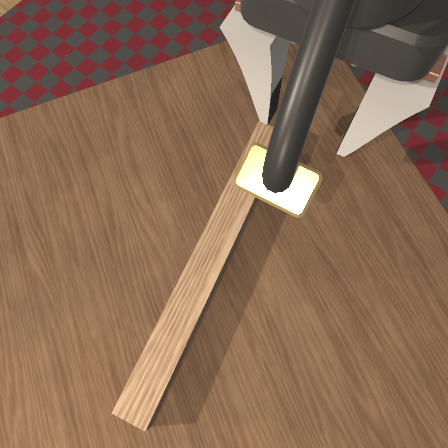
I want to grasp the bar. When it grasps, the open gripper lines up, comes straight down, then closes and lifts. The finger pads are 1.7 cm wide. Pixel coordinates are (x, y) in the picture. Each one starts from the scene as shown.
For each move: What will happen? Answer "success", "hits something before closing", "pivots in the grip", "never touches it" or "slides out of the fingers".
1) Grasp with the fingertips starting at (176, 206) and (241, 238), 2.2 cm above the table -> never touches it
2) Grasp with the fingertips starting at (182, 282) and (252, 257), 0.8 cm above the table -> hits something before closing
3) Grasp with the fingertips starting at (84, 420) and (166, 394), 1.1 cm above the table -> hits something before closing
